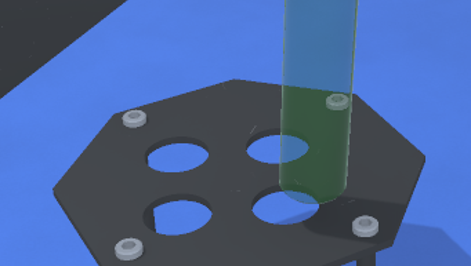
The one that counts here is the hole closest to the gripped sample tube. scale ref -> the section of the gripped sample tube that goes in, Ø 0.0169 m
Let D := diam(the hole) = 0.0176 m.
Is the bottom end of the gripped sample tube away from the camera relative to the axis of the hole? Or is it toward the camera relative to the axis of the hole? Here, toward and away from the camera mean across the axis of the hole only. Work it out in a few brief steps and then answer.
Lower end at x=312, y=184, hole at x=285, y=203
Gap along the axis ≈ 8.8 mm
Pushed straight in, it lands at x=313, y=213
Its miss has a component of 11.1 px toward the camera
Scale that way ≈ 2.32 px/mm
Offset = 11.1 / 2.32 = 4.8 mm
Answer: Toward
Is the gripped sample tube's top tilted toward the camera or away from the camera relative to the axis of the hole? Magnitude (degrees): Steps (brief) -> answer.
If it were straight, the gripped sample tube would be seen about 55° from end-on
It's seen about 51° from end-on
Its top leans 55 - 51 = 4° toward the camera, so its lower end points away from the camera
Answer: 4° toward
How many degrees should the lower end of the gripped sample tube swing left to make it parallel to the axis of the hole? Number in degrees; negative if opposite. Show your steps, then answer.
Lower end at x=312, y=184
50 mm back along its center line: x=320, y=15
If it were straight, that would be at x=306, y=8
The difference has a component of 14.0 px right
At about 4.32 px/mm, that's 14.0 / 4.32 = 3.2 mm
Its top leans asin(3.2 / 50) = 4° that way, so its lower end points left
Answer: -4
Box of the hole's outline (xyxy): [251, 184, 319, 224]
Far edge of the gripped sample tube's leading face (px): x=311, y=166
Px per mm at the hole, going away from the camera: 2.3
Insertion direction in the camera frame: [0.00, 0.88, 0.47]
